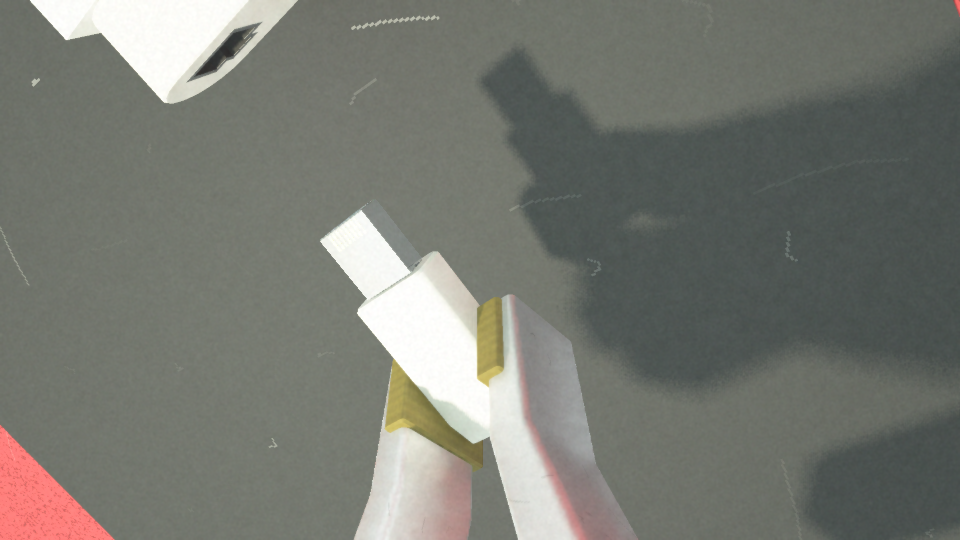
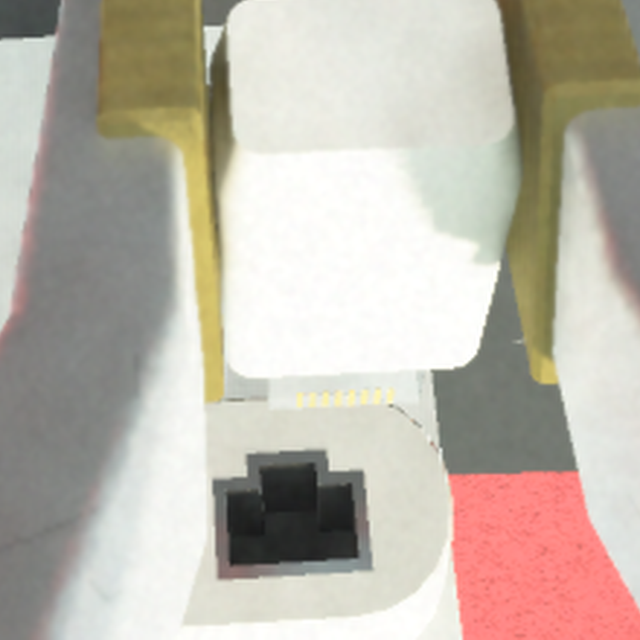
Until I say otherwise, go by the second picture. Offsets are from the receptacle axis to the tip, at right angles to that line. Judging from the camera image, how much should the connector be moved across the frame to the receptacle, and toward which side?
4.5 mm toward the left

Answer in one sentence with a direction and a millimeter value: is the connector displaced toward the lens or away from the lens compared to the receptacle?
It is displaced 1.9 mm away from the lens.

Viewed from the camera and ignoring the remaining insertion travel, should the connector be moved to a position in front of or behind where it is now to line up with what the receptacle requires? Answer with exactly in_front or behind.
in_front

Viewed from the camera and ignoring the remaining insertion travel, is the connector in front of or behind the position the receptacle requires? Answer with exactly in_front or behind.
behind

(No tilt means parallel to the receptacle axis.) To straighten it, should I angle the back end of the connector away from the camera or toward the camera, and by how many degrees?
Away from the camera, 2 degrees

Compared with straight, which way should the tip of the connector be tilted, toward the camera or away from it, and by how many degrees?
Toward the camera, 2°
